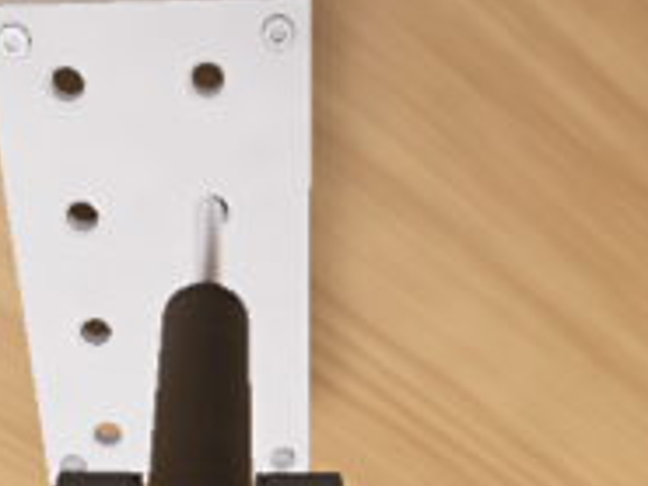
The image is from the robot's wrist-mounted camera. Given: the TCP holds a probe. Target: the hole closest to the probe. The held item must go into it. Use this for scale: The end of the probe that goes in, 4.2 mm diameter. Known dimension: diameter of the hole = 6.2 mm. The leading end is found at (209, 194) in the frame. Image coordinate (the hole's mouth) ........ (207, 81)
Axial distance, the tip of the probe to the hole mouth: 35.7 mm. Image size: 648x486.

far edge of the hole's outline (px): (207, 99)
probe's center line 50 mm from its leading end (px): (204, 359)
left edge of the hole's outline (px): (190, 81)
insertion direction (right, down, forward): [-0.03, -0.64, 0.76]
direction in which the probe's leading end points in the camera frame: [-0.02, -0.64, 0.77]
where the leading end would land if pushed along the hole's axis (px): (208, 110)
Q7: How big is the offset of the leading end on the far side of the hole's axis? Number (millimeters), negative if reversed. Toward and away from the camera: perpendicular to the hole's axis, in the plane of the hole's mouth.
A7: 5.0
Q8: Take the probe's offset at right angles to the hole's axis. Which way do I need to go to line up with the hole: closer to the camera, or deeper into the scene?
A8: Closer to the camera.
